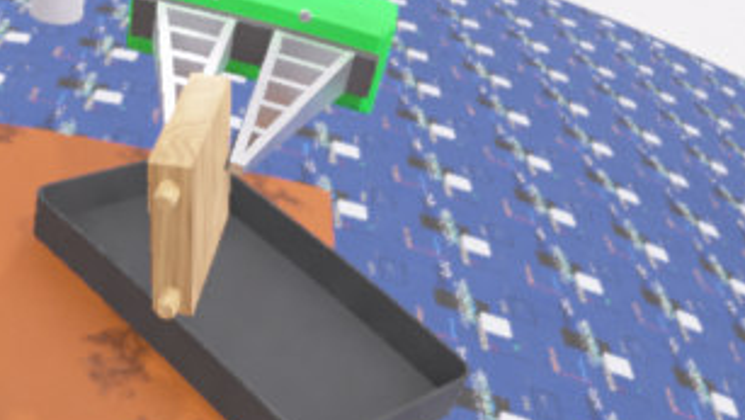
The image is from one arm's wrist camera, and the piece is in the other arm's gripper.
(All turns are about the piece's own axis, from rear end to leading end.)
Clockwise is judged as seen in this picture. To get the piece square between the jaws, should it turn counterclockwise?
No
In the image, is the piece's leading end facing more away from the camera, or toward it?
Toward
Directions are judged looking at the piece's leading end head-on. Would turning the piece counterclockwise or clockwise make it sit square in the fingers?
Clockwise
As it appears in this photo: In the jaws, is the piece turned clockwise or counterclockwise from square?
Counterclockwise
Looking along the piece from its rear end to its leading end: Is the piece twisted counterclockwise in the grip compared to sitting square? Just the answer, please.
No
